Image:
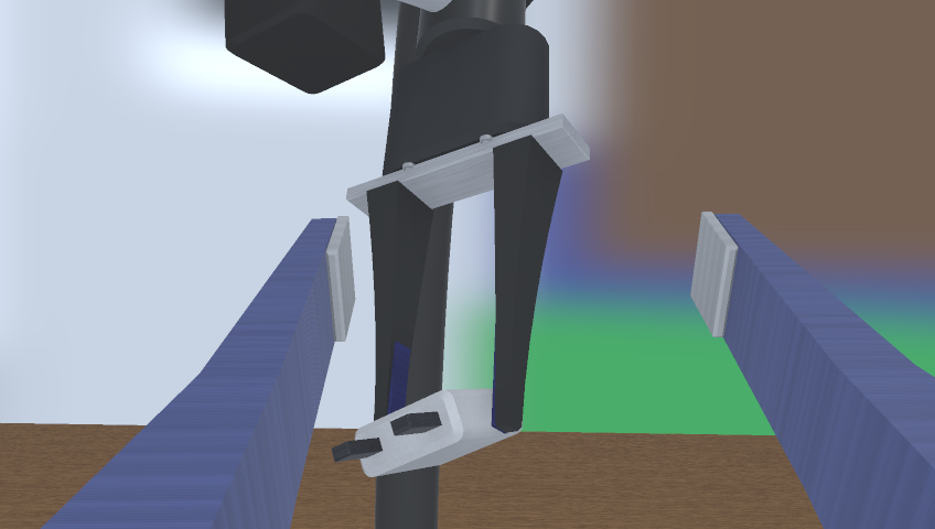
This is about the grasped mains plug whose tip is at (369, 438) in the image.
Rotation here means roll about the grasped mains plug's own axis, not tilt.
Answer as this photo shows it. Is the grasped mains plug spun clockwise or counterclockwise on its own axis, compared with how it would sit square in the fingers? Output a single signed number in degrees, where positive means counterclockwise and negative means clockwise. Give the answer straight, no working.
12.6

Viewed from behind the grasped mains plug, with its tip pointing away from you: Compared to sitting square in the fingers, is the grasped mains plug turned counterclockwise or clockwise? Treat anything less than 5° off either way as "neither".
clockwise

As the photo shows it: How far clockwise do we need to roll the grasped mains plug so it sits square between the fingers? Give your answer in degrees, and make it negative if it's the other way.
12.6

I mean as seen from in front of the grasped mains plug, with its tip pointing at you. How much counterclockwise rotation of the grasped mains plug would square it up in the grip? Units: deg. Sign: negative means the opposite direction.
-12.6
